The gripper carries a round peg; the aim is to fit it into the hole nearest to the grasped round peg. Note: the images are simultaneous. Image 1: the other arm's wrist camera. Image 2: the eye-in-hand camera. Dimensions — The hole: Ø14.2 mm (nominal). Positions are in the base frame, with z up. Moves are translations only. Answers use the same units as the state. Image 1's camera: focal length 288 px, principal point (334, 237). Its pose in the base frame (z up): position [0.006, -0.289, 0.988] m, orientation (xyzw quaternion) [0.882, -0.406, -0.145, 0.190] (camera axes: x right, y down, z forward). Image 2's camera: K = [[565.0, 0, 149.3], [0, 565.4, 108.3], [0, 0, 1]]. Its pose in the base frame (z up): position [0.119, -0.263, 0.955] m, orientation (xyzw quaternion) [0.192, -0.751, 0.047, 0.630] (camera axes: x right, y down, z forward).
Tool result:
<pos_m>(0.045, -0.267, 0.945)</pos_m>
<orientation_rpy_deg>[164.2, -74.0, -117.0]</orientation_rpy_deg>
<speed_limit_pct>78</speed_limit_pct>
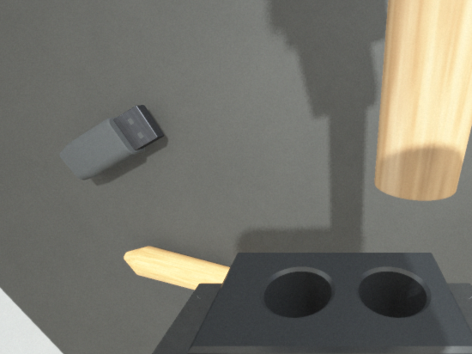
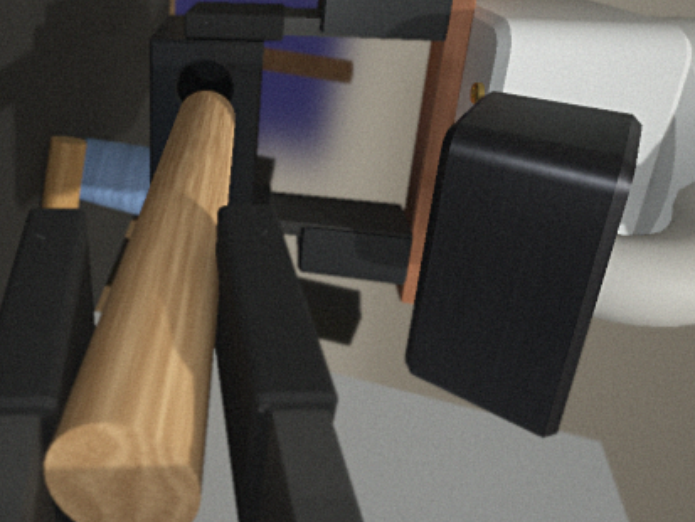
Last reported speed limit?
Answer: 78%
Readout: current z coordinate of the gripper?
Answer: 0.945 m
